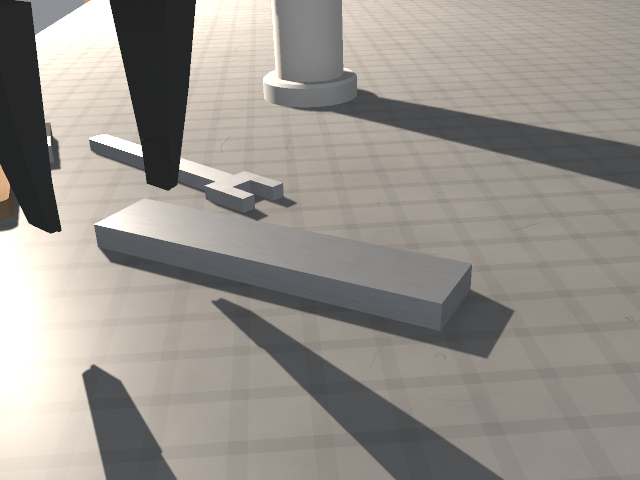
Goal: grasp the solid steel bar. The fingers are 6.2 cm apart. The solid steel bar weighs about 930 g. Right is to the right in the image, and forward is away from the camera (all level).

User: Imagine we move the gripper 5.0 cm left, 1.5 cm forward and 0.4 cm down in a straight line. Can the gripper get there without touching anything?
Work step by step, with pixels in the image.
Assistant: Path of the gripper's tip: (107, 206) to (19, 204)
Height above the table: 3.9 cm to 3.5 cm
Nothing is in the way.
Answer: Yes.
